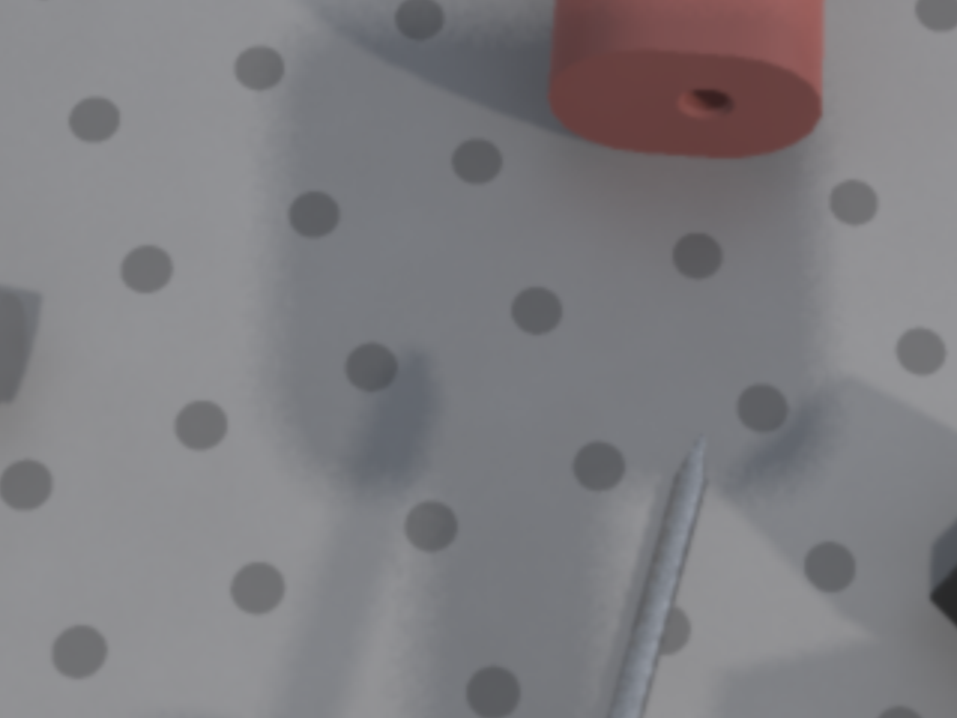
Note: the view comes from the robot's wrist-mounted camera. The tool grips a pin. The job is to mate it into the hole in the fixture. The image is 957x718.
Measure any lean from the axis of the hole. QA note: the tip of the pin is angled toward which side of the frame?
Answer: Right
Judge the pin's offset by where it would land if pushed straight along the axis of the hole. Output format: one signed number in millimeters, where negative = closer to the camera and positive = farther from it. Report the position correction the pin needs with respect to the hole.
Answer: 4.2
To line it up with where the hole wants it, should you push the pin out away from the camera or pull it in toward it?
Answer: Push out
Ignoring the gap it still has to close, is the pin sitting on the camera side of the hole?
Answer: Yes
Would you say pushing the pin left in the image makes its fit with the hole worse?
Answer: No
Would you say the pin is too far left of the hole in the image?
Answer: No
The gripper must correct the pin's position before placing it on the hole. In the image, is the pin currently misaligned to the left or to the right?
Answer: To the right
